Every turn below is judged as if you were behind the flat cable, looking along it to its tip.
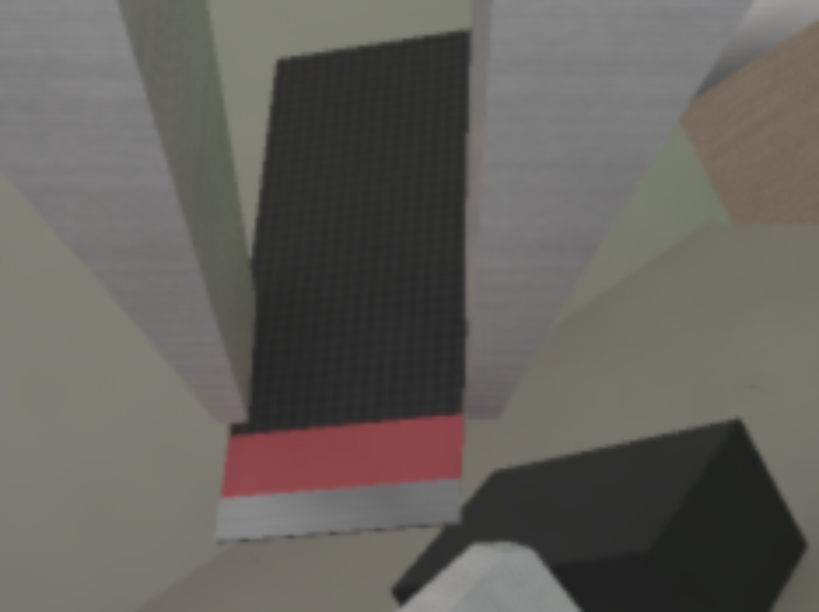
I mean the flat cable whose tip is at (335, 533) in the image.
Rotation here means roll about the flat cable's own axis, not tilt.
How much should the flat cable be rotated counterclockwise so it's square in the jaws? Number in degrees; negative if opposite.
15.4
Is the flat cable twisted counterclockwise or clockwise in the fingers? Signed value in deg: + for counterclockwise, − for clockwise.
-15.4
